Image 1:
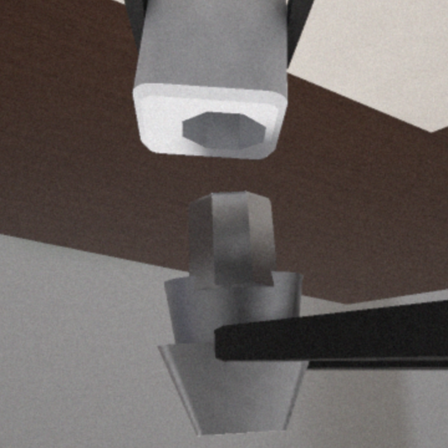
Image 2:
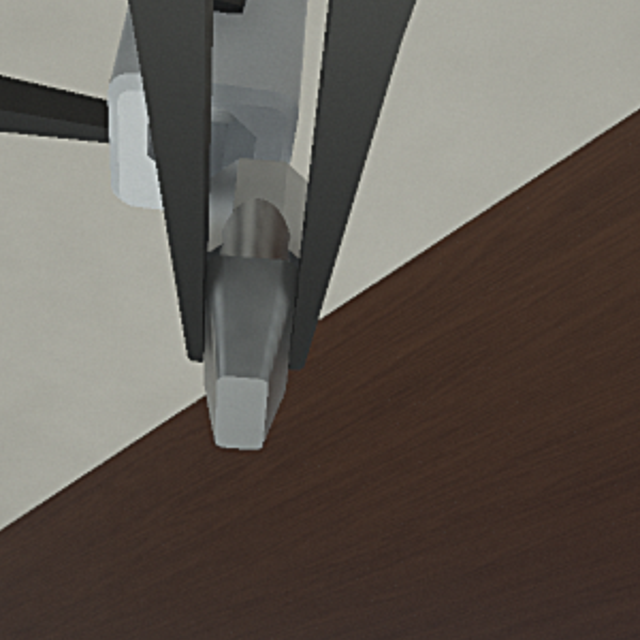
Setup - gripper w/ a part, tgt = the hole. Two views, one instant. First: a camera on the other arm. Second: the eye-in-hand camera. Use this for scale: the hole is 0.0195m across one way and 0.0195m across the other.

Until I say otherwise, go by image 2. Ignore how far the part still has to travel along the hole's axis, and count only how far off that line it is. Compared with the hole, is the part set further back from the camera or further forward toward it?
Further forward
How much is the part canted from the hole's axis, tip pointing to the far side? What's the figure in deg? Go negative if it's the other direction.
6
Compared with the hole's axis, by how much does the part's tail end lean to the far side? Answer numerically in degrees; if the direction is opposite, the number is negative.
-6
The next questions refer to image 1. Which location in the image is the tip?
(229, 205)
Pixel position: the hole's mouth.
(223, 131)
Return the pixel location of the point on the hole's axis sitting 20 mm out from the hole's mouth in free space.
(218, 215)
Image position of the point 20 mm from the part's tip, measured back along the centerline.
(234, 295)
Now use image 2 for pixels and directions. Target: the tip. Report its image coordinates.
(260, 200)
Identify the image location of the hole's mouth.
(201, 146)
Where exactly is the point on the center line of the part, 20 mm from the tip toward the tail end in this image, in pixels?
(252, 285)
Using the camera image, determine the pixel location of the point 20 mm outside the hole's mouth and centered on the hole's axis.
(188, 231)
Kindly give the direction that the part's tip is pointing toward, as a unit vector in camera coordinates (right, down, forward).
[0.07, -0.75, 0.65]
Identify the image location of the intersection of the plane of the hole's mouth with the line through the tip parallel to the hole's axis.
(266, 144)
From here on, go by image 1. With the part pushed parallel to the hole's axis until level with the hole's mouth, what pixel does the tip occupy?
(232, 152)
